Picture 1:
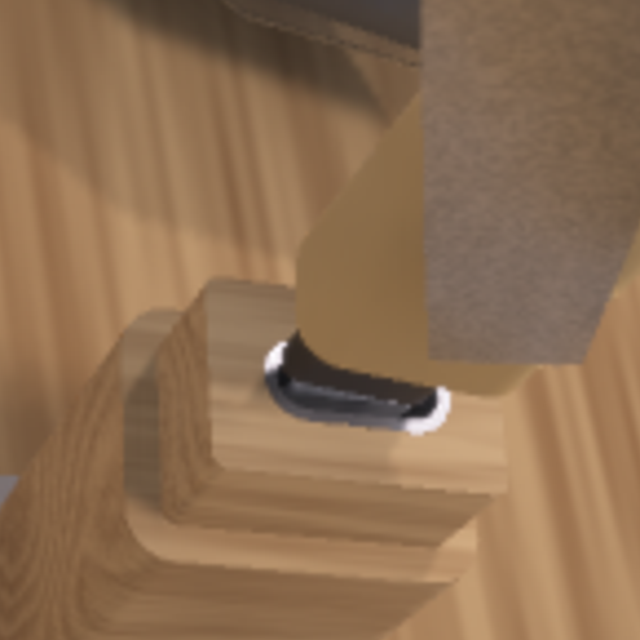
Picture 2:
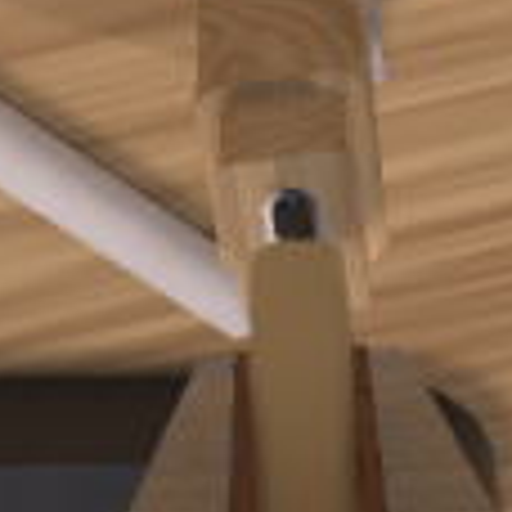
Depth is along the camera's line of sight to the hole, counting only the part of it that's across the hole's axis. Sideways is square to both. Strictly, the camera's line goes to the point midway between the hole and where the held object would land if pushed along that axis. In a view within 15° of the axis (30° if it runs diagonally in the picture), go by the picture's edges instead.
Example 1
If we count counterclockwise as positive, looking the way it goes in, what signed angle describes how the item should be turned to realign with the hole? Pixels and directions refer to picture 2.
5°
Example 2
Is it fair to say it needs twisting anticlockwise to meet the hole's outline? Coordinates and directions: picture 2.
Yes
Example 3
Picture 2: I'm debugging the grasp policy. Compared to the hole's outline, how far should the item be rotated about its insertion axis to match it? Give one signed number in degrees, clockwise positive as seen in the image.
-5°
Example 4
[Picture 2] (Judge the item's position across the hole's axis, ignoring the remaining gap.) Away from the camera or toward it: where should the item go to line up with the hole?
Away from it
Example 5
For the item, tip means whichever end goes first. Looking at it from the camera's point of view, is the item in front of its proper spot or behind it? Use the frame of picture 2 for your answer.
front
